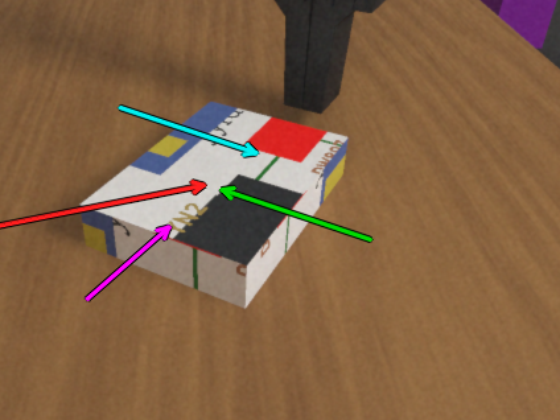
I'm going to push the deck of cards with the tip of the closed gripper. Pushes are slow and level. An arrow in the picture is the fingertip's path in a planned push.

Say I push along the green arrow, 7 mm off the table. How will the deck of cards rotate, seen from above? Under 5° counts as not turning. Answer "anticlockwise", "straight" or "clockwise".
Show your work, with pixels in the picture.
The push goes from (370, 239) to (222, 189).
In the picture, it goes mostly left.
The center of mass is at (225, 188).
The push's line passes through the center of mass.
Pushing left, through the center of mass, slides it with almost no turn.
Answer: straight
